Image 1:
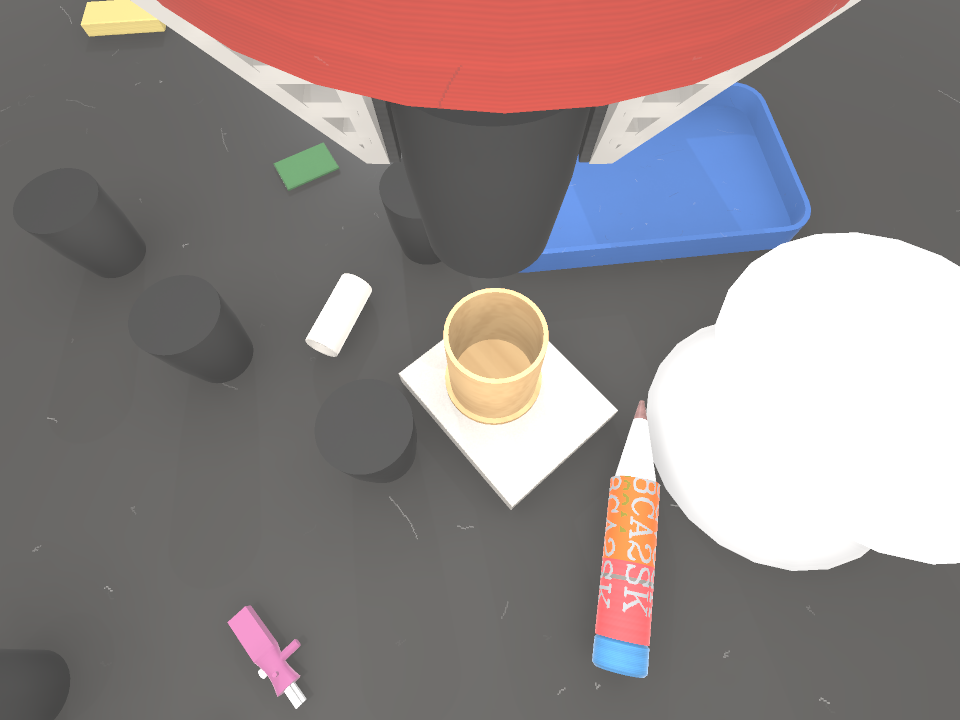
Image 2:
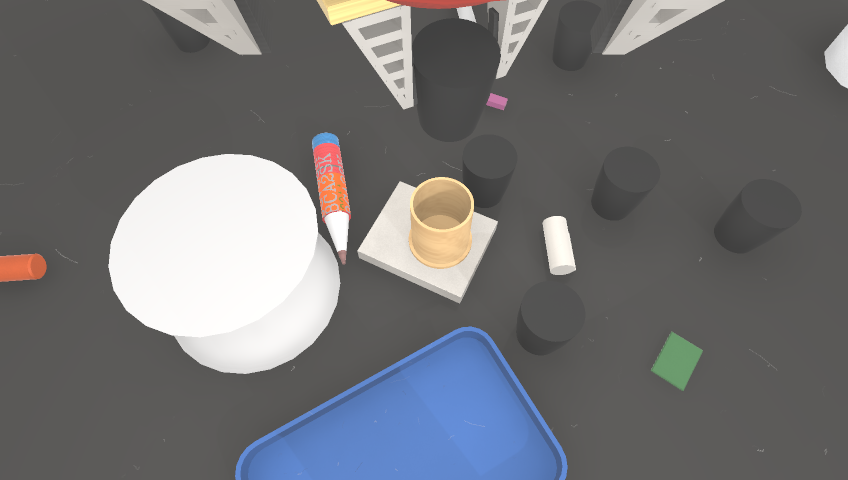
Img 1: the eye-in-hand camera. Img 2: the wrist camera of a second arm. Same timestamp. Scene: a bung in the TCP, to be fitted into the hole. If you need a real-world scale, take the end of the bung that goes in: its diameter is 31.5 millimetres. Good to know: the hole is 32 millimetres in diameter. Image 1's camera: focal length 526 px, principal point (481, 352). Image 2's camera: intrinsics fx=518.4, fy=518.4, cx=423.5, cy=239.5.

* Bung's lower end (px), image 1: (488, 229)
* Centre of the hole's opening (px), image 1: (496, 333)
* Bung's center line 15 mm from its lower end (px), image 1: (489, 176)
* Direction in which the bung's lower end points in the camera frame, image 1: [0.00, 0.47, 0.88]
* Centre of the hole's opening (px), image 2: (442, 203)
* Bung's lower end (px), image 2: (448, 116)
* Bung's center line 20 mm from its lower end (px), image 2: (451, 87)
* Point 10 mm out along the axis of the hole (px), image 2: (442, 194)
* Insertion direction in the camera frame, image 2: [0.01, 0.46, 0.89]
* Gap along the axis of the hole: 64 mm
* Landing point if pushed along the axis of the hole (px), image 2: (444, 195)
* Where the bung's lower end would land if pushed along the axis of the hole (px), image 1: (485, 346)
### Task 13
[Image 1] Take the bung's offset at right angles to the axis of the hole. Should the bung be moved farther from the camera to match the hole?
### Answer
Yes
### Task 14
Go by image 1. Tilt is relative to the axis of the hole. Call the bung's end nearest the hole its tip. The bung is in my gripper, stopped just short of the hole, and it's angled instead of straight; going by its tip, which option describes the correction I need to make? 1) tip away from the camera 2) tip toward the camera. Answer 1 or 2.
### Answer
1
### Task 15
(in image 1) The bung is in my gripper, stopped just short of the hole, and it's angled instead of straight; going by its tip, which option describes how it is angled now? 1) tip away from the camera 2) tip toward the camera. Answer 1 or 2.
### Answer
2
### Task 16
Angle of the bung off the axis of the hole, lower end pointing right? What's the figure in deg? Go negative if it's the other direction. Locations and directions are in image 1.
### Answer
0
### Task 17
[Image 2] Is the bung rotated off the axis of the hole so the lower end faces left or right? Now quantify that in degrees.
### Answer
2° left
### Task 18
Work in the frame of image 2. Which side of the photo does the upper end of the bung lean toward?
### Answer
The right.
